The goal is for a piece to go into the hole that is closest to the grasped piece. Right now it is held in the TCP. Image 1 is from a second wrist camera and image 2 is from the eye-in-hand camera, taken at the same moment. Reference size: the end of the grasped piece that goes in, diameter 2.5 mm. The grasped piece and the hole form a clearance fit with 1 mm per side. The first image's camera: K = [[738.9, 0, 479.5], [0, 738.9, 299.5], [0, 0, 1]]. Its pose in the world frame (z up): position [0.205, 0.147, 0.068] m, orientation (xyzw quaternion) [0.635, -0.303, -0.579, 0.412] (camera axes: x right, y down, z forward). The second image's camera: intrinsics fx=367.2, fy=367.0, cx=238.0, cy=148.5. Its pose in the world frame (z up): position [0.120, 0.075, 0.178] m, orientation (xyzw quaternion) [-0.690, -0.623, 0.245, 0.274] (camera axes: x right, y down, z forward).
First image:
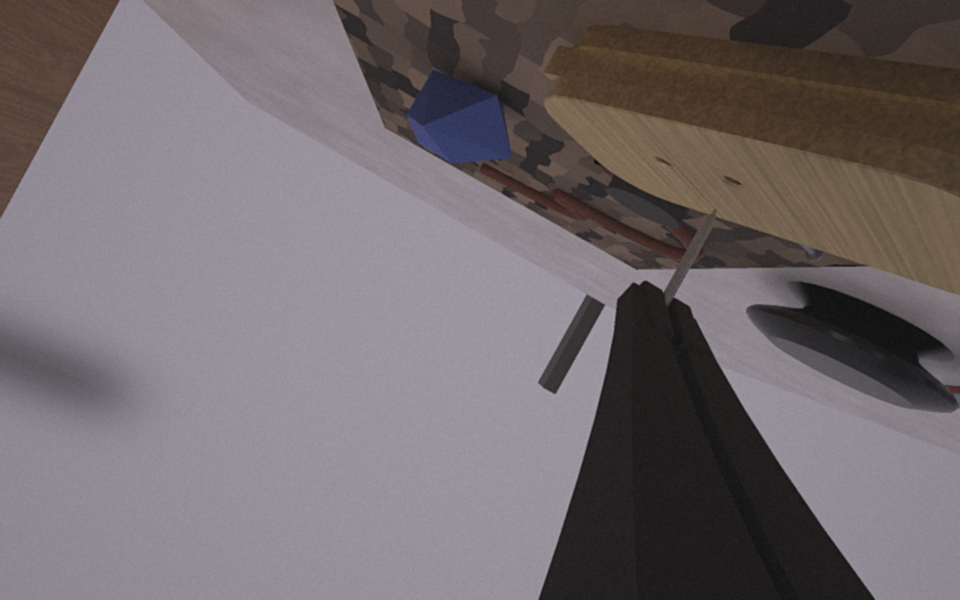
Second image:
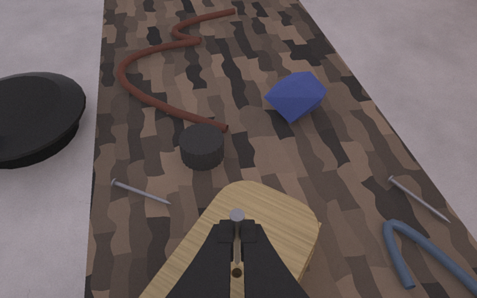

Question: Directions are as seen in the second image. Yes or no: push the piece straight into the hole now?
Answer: Yes. It's lined up and straight, so push it straight in.
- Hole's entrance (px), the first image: (731, 182)
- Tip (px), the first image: (716, 209)
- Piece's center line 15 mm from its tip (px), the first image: (683, 267)
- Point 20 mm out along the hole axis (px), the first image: (688, 260)
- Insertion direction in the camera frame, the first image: [0.48, -0.87, -0.01]
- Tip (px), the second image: (237, 264)
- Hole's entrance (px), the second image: (236, 272)
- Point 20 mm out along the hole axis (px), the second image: (236, 250)
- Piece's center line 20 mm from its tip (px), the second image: (237, 242)
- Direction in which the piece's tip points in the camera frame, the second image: [0.00, 0.68, 0.73]
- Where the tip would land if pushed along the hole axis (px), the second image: (237, 271)
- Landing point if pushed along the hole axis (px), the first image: (731, 182)
